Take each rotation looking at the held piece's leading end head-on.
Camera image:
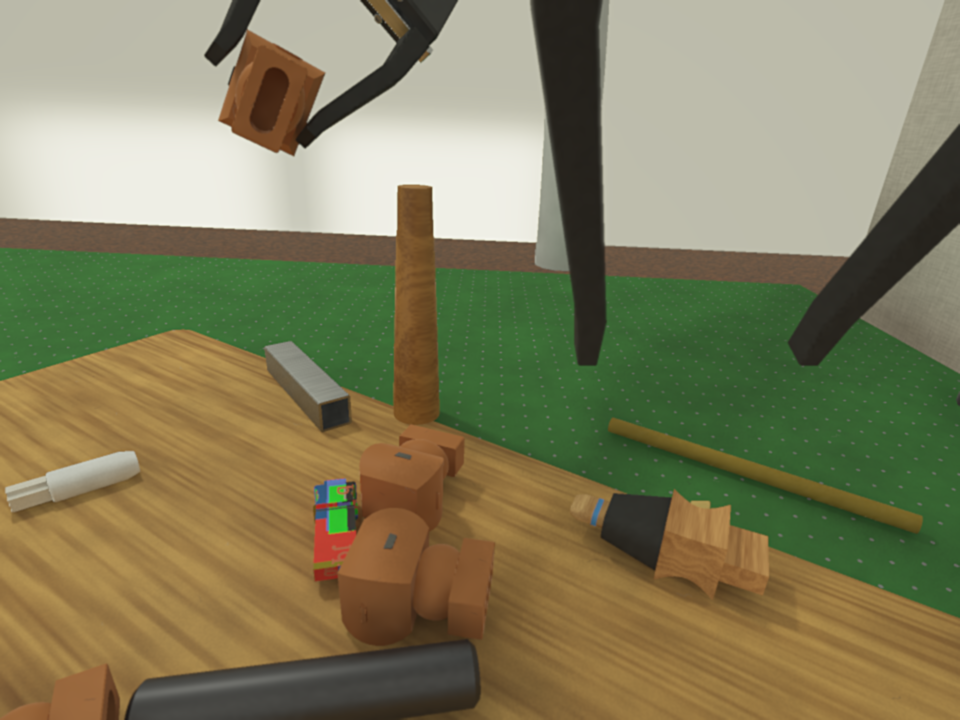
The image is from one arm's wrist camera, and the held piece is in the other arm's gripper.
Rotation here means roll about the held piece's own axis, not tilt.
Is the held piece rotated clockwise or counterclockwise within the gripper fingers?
counterclockwise
